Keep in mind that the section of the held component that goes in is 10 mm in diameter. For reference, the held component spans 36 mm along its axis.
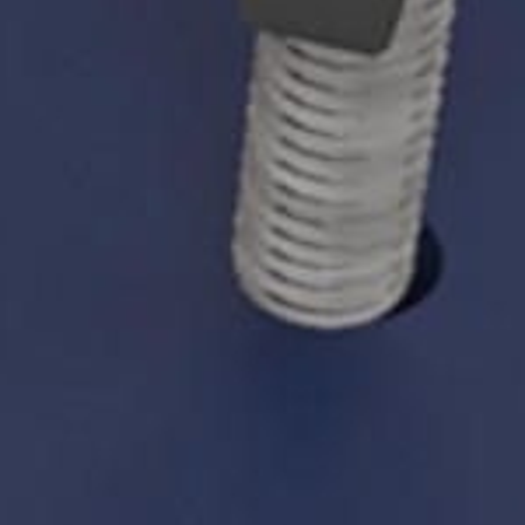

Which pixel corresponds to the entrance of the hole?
[342, 251]

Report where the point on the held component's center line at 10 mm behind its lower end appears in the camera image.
[338, 135]

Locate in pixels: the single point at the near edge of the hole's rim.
[333, 320]

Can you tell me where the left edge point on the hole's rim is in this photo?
[242, 237]

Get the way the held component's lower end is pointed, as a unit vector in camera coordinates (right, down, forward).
[-0.05, 0.74, 0.67]

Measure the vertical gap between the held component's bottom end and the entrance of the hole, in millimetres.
4.0

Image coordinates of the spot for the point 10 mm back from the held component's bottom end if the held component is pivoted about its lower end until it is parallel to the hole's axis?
[339, 129]

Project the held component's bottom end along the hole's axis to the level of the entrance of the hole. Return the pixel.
[313, 320]

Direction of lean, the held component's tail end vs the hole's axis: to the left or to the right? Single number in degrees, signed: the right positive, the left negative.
-0.1

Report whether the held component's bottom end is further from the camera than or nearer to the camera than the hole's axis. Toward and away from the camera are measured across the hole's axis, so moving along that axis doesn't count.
Nearer

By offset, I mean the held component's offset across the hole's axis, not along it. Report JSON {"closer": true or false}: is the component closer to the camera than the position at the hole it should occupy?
{"closer": true}

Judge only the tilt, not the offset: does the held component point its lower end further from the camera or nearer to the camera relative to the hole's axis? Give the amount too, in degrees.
2.7 degrees further

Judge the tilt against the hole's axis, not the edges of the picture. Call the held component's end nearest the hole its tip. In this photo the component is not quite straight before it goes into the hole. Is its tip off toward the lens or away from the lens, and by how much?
Away from the lens, 2.7°
